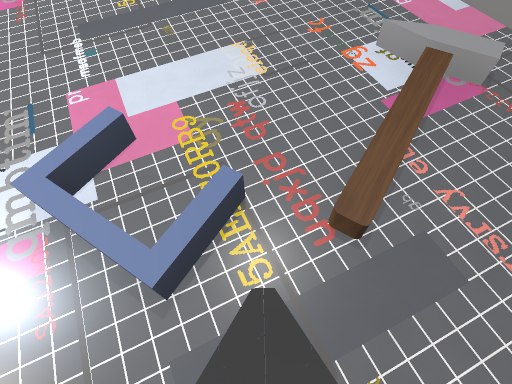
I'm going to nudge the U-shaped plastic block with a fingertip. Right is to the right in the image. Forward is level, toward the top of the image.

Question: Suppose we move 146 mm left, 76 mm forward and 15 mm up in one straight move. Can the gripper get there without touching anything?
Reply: No

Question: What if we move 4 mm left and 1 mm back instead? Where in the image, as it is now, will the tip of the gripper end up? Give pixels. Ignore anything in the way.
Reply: (255, 301)

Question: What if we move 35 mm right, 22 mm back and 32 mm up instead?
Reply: (355, 338)
